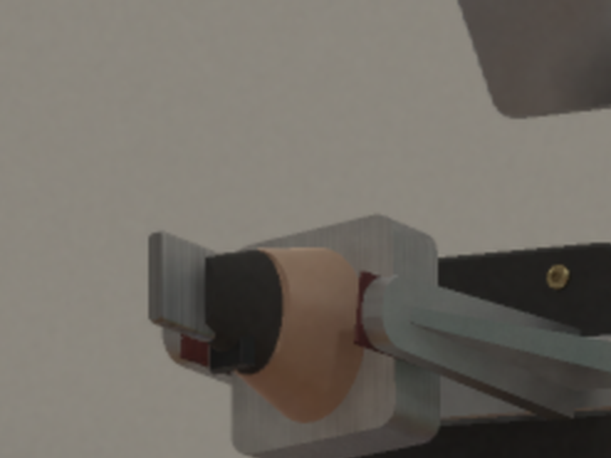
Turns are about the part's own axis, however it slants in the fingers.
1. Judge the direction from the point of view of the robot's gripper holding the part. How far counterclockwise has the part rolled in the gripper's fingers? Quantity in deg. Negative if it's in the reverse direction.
-7

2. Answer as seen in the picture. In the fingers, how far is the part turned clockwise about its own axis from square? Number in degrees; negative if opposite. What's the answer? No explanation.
-7

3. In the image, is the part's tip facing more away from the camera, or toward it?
toward
